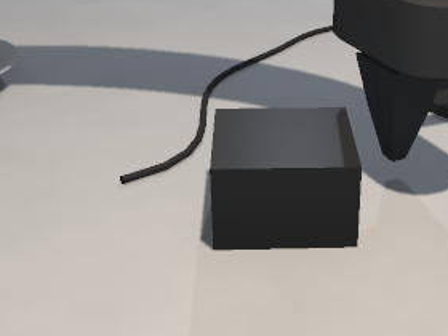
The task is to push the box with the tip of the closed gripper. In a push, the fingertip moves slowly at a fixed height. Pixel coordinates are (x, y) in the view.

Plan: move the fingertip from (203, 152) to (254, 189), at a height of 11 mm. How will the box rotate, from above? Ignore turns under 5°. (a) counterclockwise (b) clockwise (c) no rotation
a
